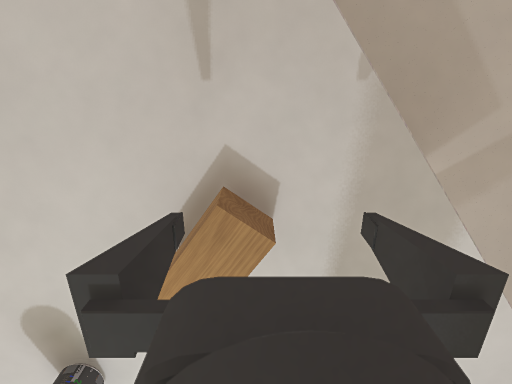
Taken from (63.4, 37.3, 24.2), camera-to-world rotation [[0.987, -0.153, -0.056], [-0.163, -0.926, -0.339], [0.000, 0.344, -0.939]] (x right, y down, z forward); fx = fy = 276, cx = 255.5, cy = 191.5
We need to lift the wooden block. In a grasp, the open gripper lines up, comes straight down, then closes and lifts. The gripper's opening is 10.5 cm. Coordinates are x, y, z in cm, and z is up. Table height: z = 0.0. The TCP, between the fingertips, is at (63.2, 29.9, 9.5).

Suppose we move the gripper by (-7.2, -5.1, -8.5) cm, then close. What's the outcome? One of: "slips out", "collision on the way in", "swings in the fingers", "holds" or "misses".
collision on the way in
